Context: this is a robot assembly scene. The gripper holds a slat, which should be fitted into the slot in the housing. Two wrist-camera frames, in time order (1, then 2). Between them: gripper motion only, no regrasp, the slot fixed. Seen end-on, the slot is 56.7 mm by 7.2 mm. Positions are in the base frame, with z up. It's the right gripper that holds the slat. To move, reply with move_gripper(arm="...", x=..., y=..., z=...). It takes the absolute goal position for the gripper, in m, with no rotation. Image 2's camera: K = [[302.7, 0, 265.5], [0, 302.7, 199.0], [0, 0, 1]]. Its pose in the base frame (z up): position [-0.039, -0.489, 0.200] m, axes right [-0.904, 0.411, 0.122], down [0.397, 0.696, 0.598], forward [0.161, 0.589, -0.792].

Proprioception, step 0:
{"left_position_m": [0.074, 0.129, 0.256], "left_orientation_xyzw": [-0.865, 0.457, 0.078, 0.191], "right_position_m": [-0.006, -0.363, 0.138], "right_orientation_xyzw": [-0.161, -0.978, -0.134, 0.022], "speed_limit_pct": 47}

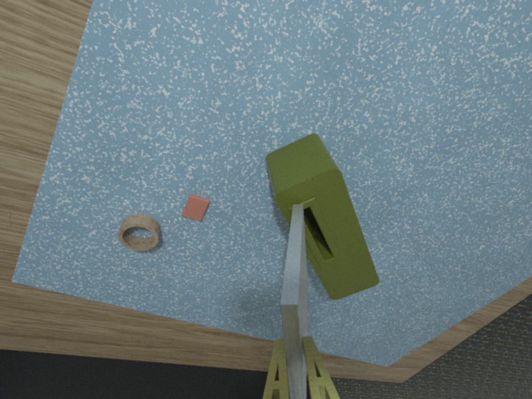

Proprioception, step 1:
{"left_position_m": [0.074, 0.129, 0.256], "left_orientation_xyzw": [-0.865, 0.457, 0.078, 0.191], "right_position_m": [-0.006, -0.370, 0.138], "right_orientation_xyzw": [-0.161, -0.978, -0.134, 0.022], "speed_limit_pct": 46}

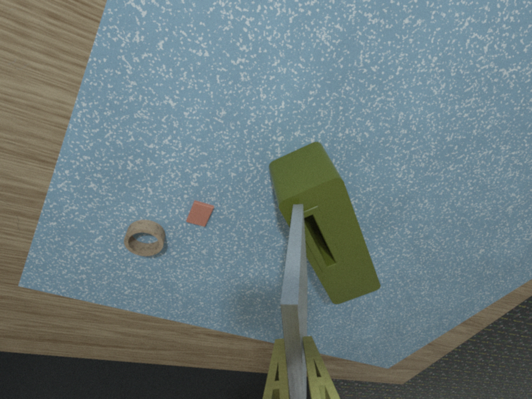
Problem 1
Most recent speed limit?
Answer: 46%

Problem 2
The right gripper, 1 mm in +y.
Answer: move_gripper(arm="right", x=-0.006, y=-0.369, z=0.138)
